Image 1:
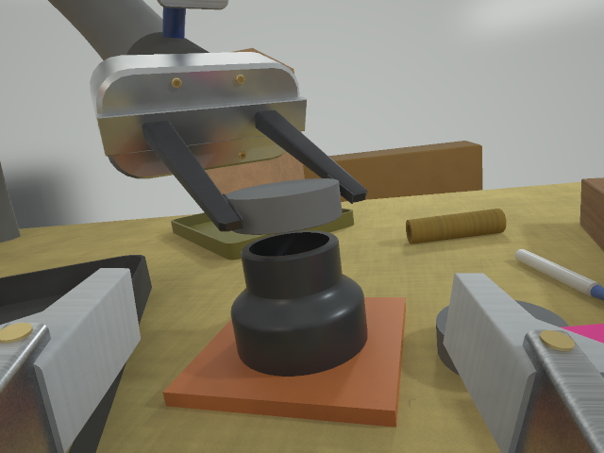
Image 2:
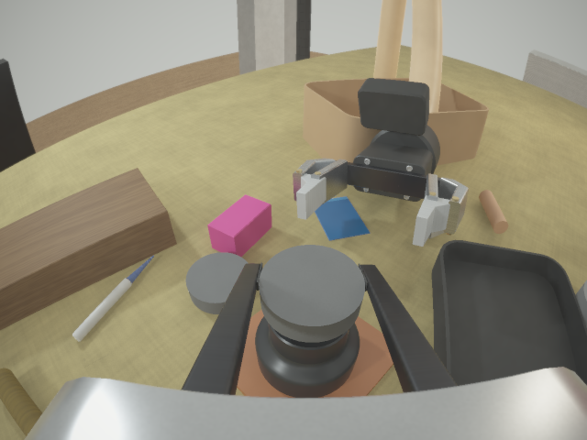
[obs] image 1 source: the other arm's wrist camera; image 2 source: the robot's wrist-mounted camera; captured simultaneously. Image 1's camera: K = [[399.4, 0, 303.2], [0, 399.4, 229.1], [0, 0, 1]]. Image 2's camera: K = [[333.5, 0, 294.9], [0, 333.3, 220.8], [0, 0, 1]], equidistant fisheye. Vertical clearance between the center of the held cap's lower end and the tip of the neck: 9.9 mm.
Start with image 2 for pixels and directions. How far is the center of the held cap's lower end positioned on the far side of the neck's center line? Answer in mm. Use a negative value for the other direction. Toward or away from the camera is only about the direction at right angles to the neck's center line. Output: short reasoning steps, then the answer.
Image 2: leading end at [310, 299], neck at [309, 312]
Image 1: leading end at [286, 219], neck at [289, 243]
Let g be the gap along the axis, d the offset away from image 2's camera, and s the offset to the right in image 2
s ≈ 0.0 mm
In image 2 it looks 5.7 mm out along the axis: 0.57 g + 0.82 d = 5.7
In image 1 it looks 9.6 mm out along the axis: 0.97 g - 0.25 d - 0.08 s = 9.6
Solving: g = 9.9 mm, d = 0.1 mm
So: +0.1
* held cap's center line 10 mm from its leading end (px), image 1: [282, 195]
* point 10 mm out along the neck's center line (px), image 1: [285, 219]
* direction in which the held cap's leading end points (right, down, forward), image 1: [0.12, 0.96, 0.23]
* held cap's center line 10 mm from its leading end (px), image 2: [311, 285]
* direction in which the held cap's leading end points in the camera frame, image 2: [-0.01, 0.77, 0.64]
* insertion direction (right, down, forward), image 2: [-0.01, 0.77, 0.64]
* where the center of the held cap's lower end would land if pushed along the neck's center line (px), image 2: [309, 312]
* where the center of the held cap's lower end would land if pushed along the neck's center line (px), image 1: [289, 243]
